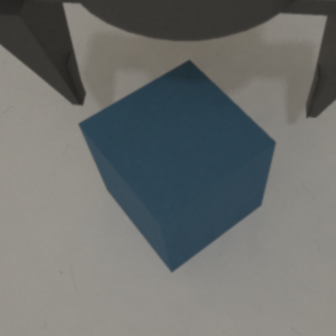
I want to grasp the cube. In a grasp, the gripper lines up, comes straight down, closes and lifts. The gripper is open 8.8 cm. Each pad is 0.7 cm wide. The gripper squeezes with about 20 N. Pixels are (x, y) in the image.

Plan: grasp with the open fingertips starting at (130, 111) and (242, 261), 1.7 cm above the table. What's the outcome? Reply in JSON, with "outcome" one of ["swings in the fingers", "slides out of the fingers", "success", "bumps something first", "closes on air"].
{"outcome": "success"}
